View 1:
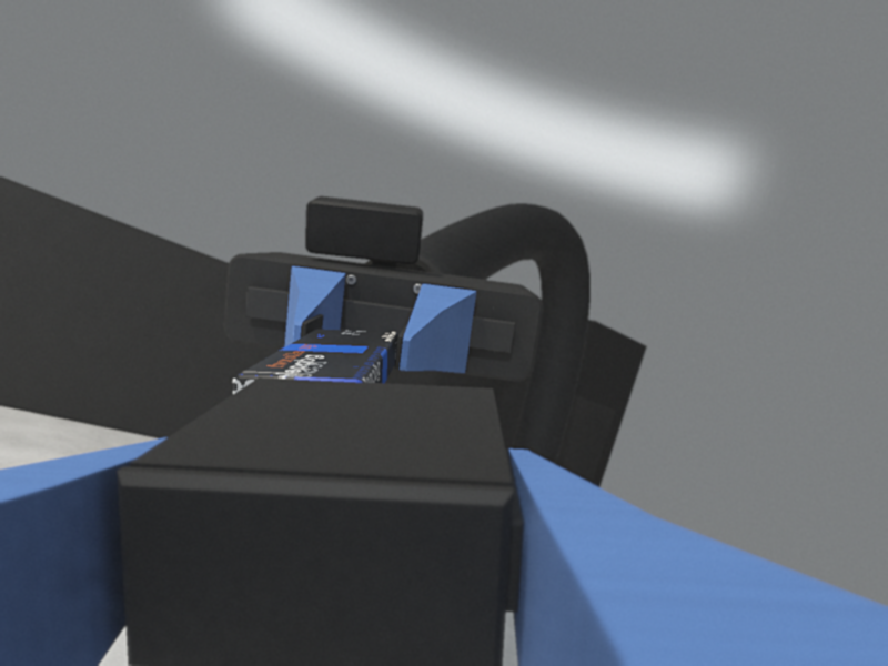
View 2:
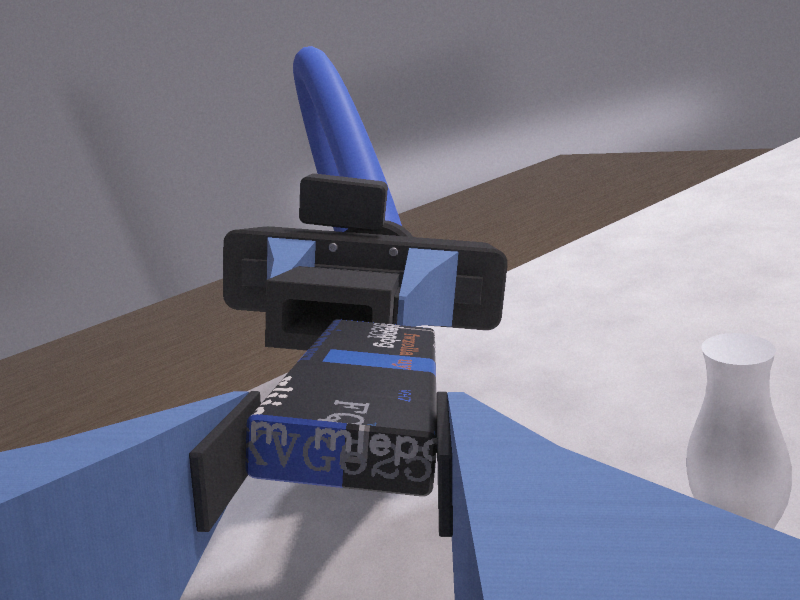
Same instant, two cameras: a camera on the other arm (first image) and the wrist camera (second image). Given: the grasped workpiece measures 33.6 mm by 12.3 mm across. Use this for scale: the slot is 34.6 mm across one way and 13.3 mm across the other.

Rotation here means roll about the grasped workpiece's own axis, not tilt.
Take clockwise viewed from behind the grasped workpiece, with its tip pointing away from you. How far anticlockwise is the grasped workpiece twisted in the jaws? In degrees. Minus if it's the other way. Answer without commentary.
-6
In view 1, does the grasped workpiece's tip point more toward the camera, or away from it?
Toward
